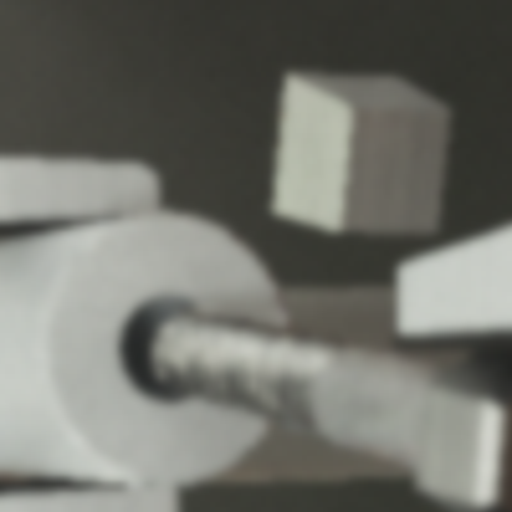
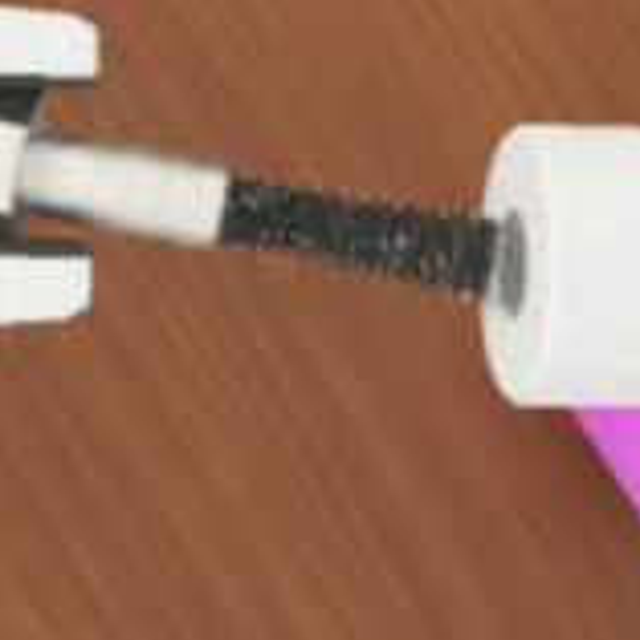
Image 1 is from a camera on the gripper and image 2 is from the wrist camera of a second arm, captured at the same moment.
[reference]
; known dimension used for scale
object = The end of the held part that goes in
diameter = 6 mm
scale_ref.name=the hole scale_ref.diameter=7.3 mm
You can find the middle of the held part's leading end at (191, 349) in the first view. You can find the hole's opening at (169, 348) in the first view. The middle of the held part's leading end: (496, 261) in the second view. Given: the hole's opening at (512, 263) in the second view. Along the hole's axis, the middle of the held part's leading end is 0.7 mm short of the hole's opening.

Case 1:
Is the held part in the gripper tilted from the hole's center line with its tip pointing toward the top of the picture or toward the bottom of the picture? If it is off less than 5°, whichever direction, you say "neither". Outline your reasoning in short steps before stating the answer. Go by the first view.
Tip at (191, 349)
30 mm back along its center line: (479, 431)
If it were straight, that would be at (414, 338)
The difference has a component of 97.0 px toward the bottom of the picture
At about 18.59 px/mm, that's 97.0 / 18.59 = 5.2 mm
Its rear end leans asin(5.2 / 30) = 10° that way, so its tip points toward the top of the picture
Answer: Up
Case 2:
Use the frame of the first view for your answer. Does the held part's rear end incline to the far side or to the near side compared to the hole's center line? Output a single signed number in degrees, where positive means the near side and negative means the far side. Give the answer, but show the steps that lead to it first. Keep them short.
Tip at (191, 349)
30 mm back along its center line: (479, 431)
If it were straight, that would be at (414, 338)
The difference has a component of 66.4 px to the far side
At about 16.39 px/mm, that's 66.4 / 16.39 = 4.1 mm
Its rear end leans asin(4.1 / 30) = 8° that way, so its tip points to the near side
Answer: -8
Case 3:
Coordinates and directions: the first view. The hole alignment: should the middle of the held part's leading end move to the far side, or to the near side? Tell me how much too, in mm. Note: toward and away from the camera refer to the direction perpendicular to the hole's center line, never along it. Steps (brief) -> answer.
The first view: tip at (191, 349), hole at (169, 348)
The second view: tip at (496, 261), hole at (512, 263)
Let g be the gap along the axis, d the offset away from the first view's camera, and s the offset downward in the first view
s ≈ 0.1 mm
In the first view it looks 1.4 mm out along the axis: 0.39 g + 0.92 d = 1.4
In the second view it looks 1.0 mm out along the axis: 0.96 g + 0.26 d = 1.0
Solving: g = 0.7 mm, d = 1.2 mm
Answer: Near side, 1.2 mm
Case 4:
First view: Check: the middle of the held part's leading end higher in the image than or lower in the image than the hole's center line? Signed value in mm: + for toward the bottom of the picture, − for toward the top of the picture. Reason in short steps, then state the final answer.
Tip at (191, 349), hole at (169, 348)
Gap along the axis ≈ 0.7 mm
Pushed straight in, it lands at (186, 350)
Its miss has a component of 2.2 px toward the bottom of the picture
Scale that way ≈ 15.17 px/mm
Offset = 2.2 / 15.17 = 0.1 mm
Answer: 0.1
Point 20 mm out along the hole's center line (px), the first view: (304, 341)
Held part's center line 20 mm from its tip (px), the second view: (194, 202)
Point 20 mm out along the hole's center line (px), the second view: (203, 259)
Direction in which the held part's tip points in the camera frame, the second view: [0.98, 0.19, 0.03]
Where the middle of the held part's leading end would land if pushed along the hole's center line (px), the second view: (507, 261)
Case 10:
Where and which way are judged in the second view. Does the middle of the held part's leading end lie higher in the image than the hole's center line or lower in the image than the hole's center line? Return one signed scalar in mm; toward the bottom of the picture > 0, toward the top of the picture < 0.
-0.2
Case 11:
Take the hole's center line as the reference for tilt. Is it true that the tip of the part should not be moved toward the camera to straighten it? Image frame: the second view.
Yes
